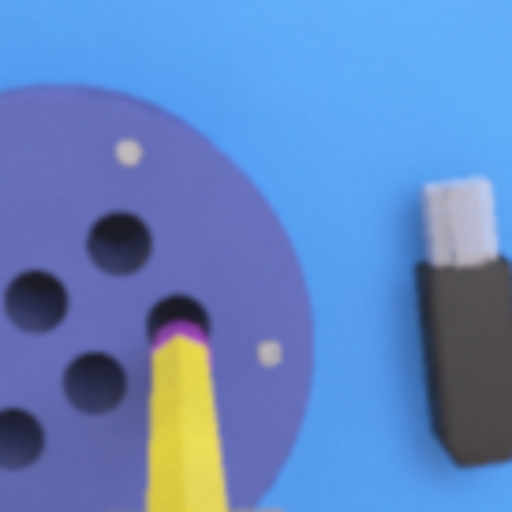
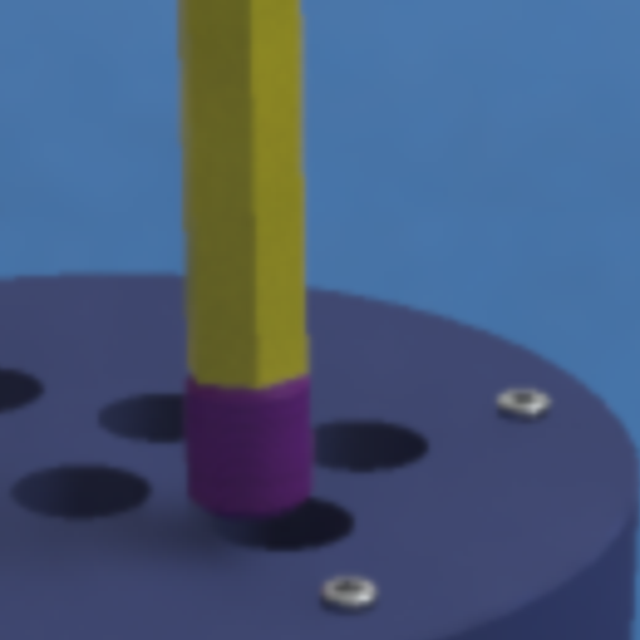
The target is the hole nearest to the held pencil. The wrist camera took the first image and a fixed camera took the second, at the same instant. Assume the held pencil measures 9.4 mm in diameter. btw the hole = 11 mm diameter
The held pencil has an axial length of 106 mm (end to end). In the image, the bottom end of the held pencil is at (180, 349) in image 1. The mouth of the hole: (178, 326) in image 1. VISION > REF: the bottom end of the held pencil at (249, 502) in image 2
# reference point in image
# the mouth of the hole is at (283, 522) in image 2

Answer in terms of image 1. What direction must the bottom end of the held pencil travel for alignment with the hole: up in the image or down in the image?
Up

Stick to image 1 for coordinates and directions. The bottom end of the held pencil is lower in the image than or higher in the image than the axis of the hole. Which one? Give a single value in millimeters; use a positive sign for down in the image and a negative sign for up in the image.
3

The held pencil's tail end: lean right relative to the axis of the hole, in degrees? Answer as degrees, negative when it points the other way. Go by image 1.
-3

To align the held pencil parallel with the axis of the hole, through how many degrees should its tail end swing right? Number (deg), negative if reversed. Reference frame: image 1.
3
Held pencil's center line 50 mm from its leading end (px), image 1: (185, 436)
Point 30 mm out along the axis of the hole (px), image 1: (190, 370)
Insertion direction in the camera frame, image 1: [0.01, -0.16, 0.99]
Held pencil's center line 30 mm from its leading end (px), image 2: (241, 111)
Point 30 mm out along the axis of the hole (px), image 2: (286, 140)
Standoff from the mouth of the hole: 2 mm
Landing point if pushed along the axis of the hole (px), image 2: (249, 533)
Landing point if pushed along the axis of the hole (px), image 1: (180, 345)

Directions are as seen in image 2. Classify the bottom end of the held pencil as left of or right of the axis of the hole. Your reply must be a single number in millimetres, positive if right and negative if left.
-3

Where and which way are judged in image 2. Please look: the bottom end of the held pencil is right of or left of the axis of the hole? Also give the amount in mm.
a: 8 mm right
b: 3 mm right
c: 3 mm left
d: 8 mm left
c
